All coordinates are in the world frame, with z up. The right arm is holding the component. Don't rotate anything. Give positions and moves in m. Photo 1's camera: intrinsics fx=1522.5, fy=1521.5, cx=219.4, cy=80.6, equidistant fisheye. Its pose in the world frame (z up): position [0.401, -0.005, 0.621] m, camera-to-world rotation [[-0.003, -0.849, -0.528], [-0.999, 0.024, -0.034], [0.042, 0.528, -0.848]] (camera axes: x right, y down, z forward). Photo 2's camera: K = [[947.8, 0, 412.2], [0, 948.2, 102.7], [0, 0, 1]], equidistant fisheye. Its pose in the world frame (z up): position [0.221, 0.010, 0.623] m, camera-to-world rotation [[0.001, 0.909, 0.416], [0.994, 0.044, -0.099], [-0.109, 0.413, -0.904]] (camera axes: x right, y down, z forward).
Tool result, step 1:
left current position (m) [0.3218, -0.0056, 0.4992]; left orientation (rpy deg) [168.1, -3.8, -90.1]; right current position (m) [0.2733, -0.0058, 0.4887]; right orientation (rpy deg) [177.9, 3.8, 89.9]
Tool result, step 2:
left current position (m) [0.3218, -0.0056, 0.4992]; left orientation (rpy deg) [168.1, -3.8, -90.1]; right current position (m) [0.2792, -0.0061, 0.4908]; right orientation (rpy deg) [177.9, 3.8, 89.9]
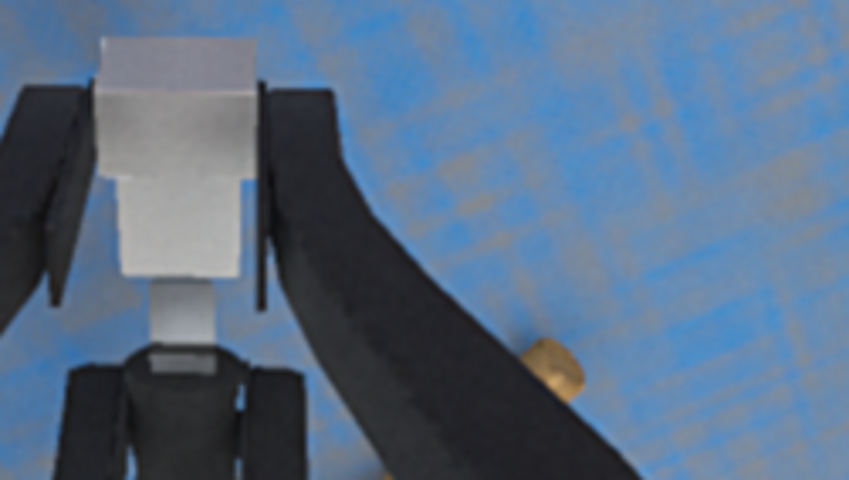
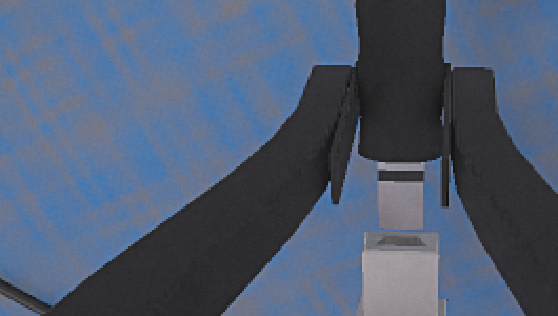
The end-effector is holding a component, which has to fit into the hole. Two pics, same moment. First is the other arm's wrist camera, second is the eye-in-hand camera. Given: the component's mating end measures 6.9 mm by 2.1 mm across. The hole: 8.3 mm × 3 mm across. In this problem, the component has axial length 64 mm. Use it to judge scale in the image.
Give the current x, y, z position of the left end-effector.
[0.3218, -0.0056, 0.4992]
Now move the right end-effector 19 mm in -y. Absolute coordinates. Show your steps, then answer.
Now at [0.2792, -0.0061, 0.4908]
Move by [0.0000, -0.0190, 0.0000]
x: 0.2792 + 0.0000 = 0.2792
y: -0.0061 - 0.0190 = -0.0251
z: 0.4908 + 0.0000 = 0.4908
So: [0.2792, -0.0251, 0.4908]
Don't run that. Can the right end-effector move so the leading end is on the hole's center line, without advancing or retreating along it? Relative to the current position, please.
[0.0000, 0.0000, 0.0000]
